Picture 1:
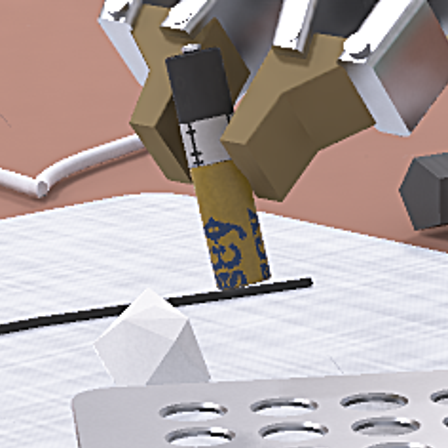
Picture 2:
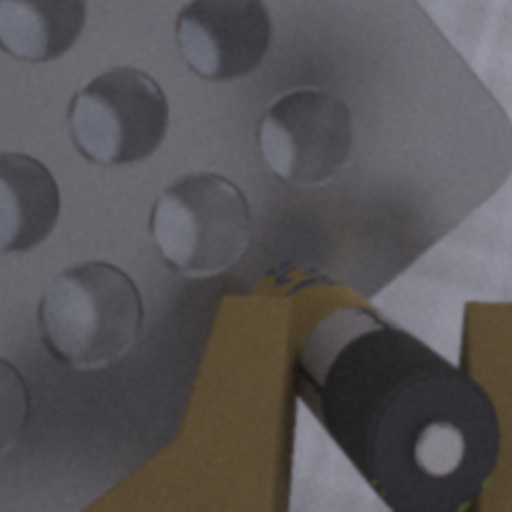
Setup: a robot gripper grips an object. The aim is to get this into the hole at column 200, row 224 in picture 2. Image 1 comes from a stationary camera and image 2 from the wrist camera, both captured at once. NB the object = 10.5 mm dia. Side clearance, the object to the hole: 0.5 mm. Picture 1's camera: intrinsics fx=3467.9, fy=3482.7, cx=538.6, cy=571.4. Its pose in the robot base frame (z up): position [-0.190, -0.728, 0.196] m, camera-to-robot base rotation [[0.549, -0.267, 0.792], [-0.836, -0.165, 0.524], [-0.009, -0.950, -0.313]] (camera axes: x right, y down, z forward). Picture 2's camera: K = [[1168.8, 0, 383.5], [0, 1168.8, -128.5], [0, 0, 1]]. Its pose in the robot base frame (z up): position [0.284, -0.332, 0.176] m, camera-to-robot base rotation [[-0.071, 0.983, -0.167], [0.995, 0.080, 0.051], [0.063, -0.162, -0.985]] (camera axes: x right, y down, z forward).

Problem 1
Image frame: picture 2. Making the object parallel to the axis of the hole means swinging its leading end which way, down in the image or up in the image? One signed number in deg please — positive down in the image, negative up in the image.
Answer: 1
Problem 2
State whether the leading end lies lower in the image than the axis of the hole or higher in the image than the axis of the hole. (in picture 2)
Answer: lower
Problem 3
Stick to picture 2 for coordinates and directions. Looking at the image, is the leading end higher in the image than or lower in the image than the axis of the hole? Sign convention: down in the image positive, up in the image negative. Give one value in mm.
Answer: 6
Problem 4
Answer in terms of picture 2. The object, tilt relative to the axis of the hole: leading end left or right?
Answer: left
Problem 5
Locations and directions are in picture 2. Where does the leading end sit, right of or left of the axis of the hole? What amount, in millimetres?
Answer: right, 12 mm
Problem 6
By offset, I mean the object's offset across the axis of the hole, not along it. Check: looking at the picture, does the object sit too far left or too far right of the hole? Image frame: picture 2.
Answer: Too far right
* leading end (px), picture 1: (244, 284)
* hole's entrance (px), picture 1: (283, 406)
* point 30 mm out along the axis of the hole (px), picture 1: (278, 248)
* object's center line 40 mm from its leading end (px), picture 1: (196, 73)
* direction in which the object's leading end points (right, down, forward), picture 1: [0.21, 0.96, 0.17]
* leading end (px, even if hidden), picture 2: (294, 309)
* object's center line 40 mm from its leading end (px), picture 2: (417, 427)
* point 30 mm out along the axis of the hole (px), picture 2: (172, 264)
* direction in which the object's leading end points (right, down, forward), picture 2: [-0.30, 0.13, 0.94]
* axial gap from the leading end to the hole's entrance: 21 mm
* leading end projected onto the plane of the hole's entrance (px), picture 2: (296, 275)
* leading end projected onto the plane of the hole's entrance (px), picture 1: (248, 391)
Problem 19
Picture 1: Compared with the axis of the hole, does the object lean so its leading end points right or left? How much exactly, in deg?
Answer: right, 11 deg
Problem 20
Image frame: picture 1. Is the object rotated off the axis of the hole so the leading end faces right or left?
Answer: right
